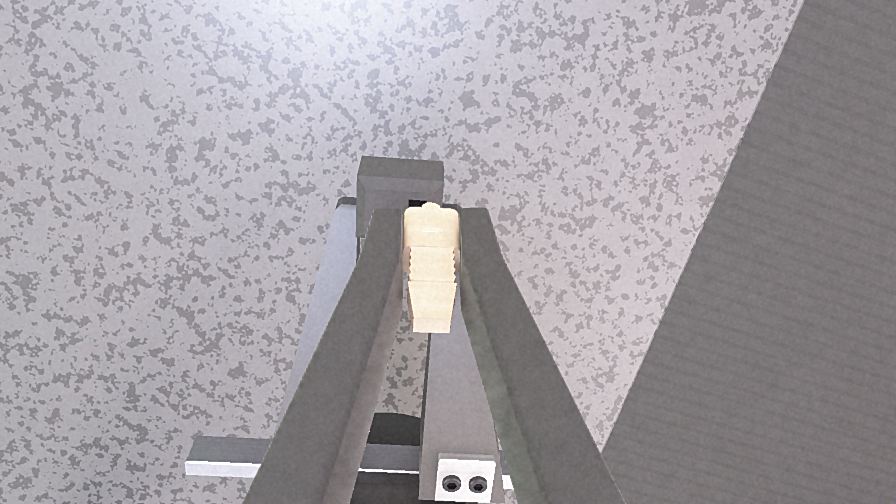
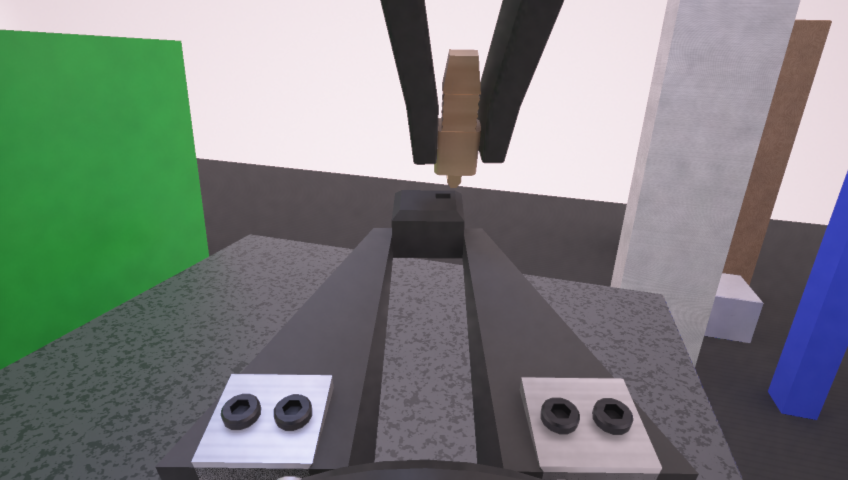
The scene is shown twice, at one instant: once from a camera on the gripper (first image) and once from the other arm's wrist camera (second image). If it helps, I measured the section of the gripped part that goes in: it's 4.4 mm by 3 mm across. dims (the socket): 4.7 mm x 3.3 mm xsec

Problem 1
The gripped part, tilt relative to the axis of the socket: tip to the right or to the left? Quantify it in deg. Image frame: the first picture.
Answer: 1° left

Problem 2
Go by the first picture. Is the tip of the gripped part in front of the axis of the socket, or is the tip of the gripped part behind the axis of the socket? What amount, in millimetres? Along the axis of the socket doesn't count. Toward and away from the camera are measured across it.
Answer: 1.6 mm in front

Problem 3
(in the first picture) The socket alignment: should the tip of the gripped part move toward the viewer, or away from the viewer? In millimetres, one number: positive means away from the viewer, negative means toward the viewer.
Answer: 1.6

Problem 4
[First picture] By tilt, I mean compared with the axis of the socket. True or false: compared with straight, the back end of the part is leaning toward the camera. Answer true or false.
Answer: false

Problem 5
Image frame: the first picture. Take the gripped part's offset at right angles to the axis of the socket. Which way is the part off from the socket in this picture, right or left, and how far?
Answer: Right, 3.3 mm

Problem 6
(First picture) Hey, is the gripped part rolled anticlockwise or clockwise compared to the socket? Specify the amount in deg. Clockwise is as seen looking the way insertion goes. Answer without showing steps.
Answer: 1° anticlockwise
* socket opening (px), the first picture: (417, 206)
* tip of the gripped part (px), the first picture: (430, 204)
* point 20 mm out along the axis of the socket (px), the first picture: (415, 243)
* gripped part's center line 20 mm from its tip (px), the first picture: (431, 255)
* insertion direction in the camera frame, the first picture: [-0.02, -0.48, 0.87]
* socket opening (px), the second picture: (443, 196)
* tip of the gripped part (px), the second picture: (453, 186)
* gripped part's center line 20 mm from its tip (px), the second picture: (457, 130)
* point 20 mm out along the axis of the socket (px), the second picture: (444, 135)
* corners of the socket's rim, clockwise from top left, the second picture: (435, 193), (450, 193), (450, 198), (435, 198)
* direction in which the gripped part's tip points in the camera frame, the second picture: [-0.02, 0.73, 0.68]
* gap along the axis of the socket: 2.4 mm
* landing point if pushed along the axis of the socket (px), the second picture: (453, 193)
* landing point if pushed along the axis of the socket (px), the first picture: (430, 200)
